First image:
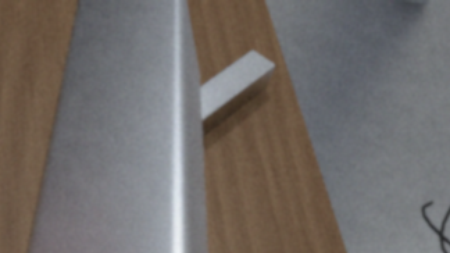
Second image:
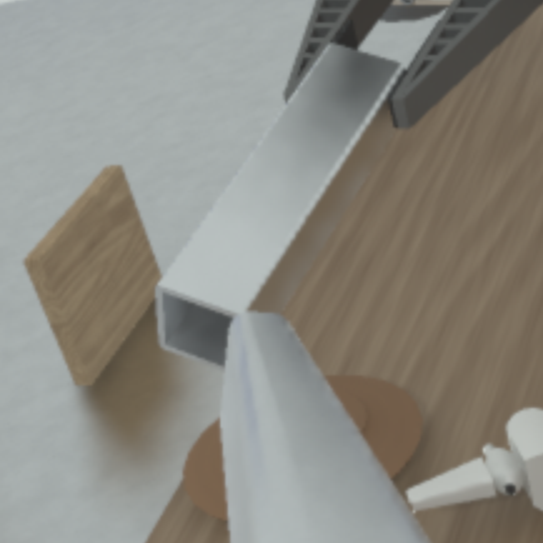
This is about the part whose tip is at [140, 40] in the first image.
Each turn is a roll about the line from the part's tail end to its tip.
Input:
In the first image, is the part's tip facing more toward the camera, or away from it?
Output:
away
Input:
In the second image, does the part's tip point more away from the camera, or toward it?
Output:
toward
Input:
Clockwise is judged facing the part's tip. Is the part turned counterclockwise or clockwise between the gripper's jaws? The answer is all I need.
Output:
clockwise
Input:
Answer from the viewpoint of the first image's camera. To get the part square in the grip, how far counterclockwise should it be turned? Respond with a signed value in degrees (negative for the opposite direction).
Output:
-17
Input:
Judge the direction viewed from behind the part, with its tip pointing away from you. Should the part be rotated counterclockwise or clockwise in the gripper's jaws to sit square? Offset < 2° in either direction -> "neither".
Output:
clockwise
